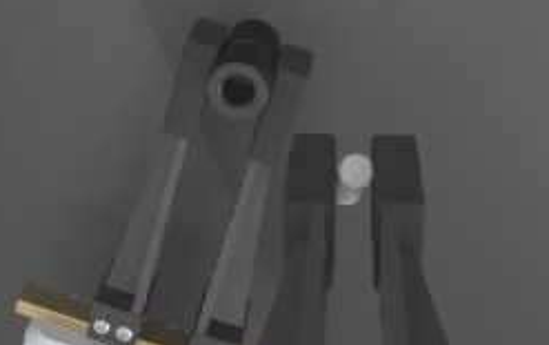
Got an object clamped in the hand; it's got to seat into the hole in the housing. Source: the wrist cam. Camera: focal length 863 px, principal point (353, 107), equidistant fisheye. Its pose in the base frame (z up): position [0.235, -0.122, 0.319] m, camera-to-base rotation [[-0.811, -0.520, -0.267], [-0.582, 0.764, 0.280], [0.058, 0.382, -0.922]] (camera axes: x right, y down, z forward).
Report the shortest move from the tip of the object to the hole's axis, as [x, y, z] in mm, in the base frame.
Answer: [33.6, 3.2, -1.8]
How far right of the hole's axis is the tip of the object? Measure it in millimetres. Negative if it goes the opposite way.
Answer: 31.8
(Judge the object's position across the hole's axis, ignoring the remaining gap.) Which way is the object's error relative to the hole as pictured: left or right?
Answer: Right
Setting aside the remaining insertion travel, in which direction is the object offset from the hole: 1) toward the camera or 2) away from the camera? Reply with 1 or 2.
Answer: 2
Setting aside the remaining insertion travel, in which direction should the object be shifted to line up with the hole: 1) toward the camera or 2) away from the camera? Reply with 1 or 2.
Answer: 1
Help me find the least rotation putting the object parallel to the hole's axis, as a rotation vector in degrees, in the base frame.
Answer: [-30, -16, 2]
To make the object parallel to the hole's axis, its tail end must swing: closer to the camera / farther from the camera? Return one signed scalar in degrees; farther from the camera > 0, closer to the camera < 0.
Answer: 34
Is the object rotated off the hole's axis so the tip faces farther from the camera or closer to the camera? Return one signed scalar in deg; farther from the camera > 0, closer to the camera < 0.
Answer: 34
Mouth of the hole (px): (237, 91)
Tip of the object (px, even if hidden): (345, 190)
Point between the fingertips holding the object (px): (353, 174)
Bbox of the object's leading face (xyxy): [332, 177, 358, 203]
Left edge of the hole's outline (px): (221, 89)
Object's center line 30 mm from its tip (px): (354, 175)
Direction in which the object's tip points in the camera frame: [-0.07, 0.20, 0.98]
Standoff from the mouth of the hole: 23.7 mm
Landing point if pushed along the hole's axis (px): (346, 149)
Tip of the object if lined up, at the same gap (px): (224, 127)
